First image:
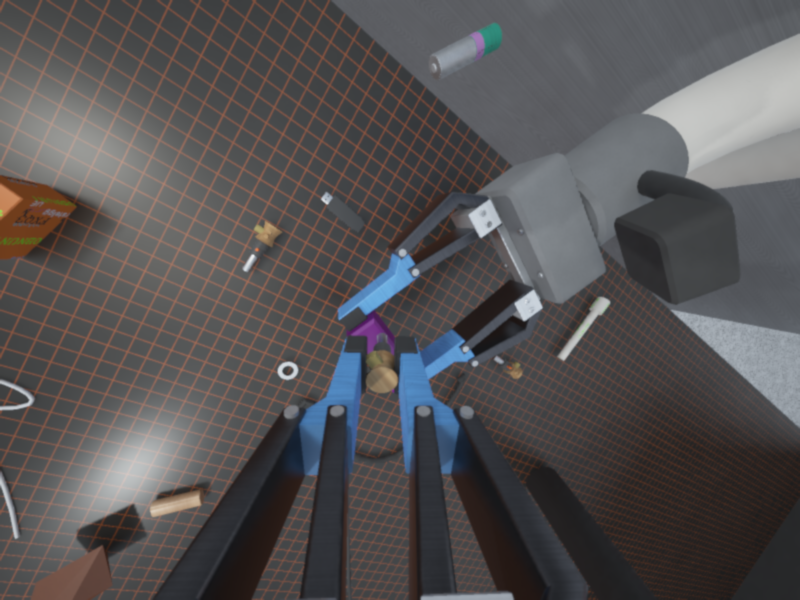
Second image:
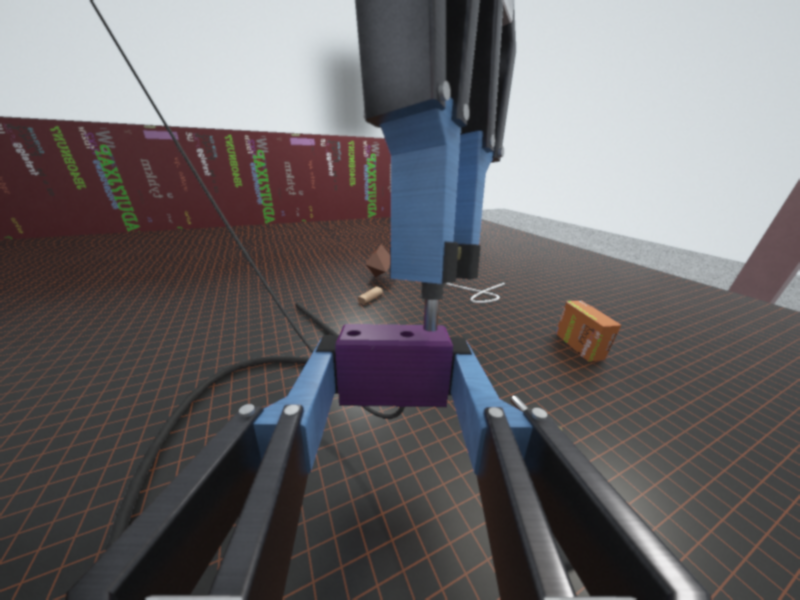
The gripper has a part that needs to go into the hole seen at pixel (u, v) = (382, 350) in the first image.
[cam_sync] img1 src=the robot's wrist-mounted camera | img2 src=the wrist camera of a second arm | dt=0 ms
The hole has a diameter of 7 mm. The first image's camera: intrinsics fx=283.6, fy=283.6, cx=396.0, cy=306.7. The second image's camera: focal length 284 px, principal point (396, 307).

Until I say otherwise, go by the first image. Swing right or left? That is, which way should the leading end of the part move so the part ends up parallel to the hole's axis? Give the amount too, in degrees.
Left, 9 deg
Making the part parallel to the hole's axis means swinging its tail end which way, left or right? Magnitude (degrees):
Right, 9 deg
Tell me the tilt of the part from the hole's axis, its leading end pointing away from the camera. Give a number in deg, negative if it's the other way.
-2
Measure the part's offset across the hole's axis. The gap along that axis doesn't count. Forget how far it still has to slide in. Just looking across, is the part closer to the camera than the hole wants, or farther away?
closer
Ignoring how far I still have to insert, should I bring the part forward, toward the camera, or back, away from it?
I should bring it back.
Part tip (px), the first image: (382, 337)
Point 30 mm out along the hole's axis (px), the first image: (389, 374)
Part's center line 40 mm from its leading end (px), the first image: (382, 376)
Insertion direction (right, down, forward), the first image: [-0.18, -0.30, 0.94]
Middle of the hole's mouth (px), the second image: (407, 334)
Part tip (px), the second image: (430, 329)
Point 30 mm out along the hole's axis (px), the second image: (409, 273)
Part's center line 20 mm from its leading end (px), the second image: (432, 286)
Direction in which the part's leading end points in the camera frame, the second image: [-0.03, 0.98, 0.20]
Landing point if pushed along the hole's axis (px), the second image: (429, 340)
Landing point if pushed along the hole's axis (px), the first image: (380, 334)
